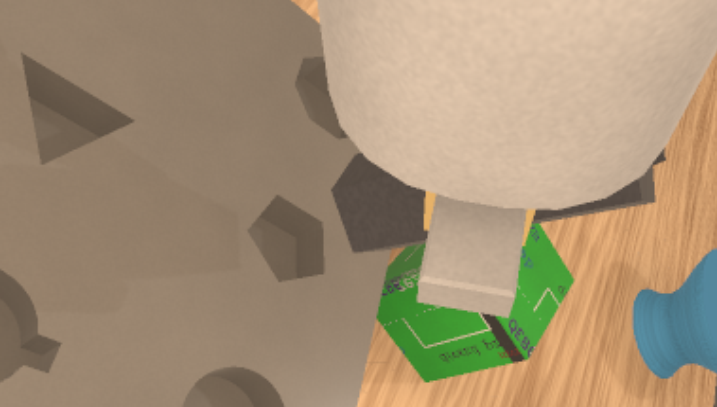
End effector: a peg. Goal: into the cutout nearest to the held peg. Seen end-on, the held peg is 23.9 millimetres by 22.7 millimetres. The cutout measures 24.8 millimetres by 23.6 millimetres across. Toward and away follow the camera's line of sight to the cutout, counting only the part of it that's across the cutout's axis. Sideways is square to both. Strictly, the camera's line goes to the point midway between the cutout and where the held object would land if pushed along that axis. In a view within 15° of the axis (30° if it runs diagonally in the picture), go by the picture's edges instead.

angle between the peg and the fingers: 60°
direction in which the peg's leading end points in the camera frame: [-0.87, 0.09, 0.48]

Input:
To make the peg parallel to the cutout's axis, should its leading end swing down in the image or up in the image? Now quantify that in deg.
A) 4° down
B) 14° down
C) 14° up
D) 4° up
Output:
B

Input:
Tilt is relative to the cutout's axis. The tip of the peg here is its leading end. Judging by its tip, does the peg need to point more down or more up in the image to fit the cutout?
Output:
down

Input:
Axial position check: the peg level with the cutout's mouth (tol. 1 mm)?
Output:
no
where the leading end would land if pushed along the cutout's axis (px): (289, 249)
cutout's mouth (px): (291, 240)

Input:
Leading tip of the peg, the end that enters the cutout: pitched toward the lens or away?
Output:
Toward the lens

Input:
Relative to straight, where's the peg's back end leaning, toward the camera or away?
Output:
It's leaning away from the camera.
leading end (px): (363, 208)

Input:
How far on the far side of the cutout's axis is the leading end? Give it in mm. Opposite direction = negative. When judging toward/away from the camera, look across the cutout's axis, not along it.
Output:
-2
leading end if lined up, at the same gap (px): (365, 198)
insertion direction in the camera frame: [-0.68, 0.21, 0.70]
